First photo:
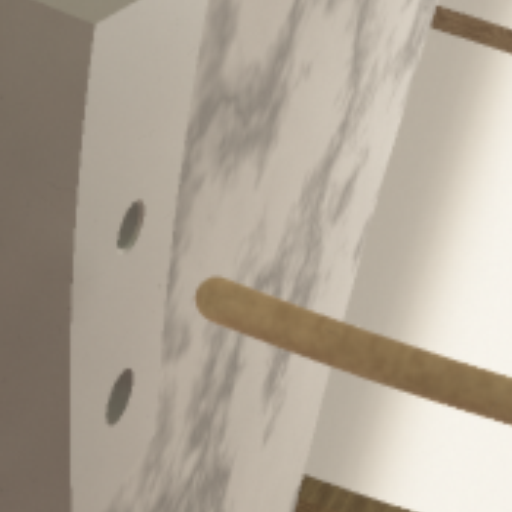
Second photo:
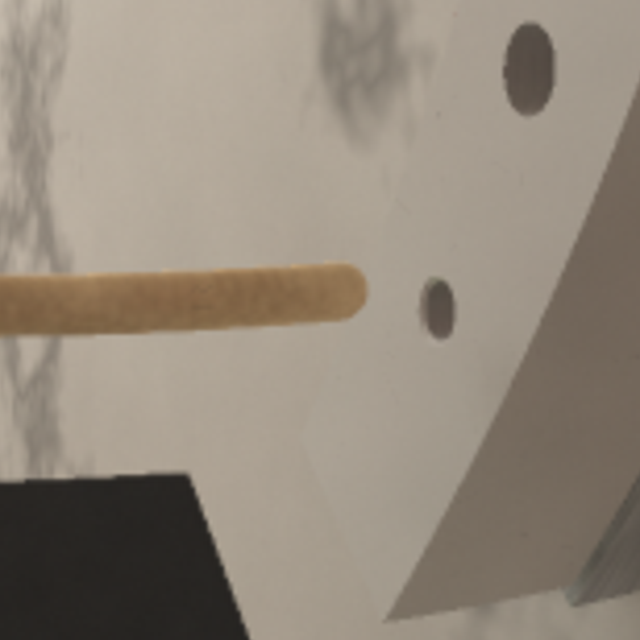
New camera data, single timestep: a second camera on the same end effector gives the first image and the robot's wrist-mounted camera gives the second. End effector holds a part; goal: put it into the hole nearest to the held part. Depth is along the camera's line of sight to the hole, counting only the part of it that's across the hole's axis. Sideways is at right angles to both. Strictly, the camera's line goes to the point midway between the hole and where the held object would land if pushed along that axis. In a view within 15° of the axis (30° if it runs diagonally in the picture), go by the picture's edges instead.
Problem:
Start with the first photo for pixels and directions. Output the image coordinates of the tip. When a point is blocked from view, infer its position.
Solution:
(197, 291)

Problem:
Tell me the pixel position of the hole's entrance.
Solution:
(131, 227)

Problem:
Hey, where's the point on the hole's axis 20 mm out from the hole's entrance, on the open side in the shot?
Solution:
(288, 289)

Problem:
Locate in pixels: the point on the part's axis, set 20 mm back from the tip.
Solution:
(360, 352)

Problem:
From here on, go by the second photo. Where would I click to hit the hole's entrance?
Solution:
(436, 311)

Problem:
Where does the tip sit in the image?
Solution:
(364, 289)

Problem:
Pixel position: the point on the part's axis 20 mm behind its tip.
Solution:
(154, 302)

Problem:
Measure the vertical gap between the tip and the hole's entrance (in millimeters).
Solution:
9.5

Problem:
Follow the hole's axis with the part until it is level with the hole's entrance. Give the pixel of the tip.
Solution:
(455, 281)

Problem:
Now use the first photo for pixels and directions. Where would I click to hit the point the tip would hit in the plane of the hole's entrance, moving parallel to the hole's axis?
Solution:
(125, 261)

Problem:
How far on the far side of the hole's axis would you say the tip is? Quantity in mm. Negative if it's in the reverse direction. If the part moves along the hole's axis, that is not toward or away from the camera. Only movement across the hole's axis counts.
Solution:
+1.9

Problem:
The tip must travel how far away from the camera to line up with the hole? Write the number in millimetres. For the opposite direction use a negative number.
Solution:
-1.9
